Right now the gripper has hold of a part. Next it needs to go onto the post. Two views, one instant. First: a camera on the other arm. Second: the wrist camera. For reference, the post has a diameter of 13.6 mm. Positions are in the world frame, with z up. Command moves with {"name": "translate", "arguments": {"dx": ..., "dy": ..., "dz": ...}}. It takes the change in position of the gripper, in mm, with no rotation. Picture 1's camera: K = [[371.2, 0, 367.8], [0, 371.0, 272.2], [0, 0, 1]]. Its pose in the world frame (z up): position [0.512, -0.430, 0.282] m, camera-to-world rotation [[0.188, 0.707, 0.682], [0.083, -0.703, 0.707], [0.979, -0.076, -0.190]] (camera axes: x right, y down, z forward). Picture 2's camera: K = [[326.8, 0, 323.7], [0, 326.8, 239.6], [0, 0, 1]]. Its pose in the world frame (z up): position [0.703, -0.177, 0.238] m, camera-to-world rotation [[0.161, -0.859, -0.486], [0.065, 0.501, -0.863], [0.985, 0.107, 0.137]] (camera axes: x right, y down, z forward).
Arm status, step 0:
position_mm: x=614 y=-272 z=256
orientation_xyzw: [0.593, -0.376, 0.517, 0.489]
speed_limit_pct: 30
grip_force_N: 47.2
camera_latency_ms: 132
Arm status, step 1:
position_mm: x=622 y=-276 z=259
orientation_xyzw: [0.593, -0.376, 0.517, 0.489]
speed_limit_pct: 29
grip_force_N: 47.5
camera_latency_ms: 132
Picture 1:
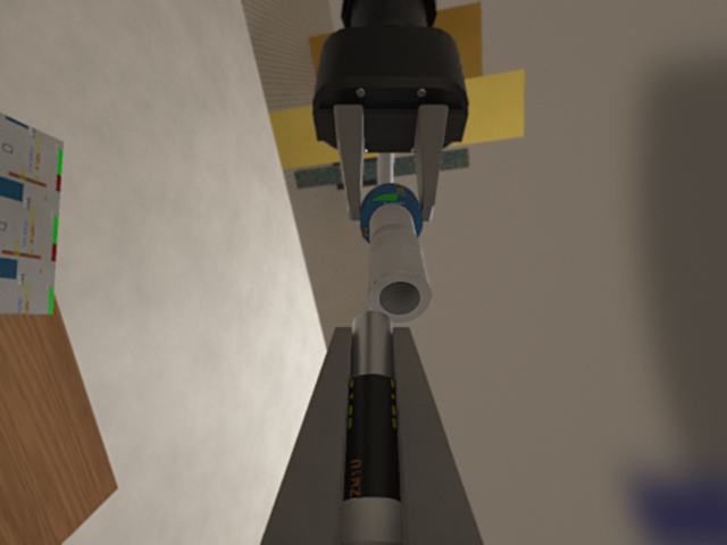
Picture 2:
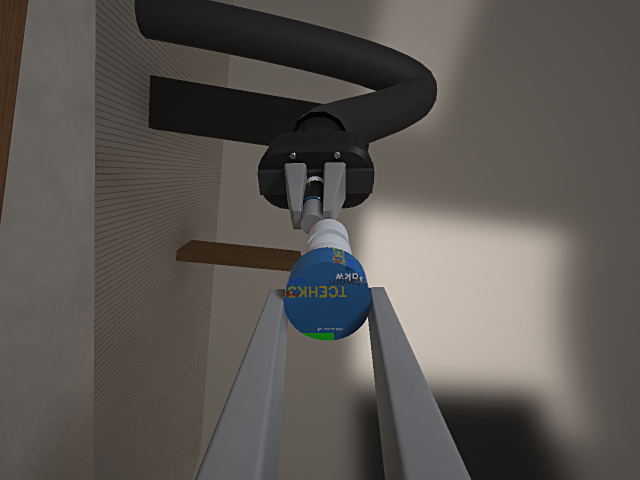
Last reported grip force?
47.5 N
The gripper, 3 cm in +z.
{"name": "translate", "arguments": {"dx": 0, "dy": 0, "dz": 30}}
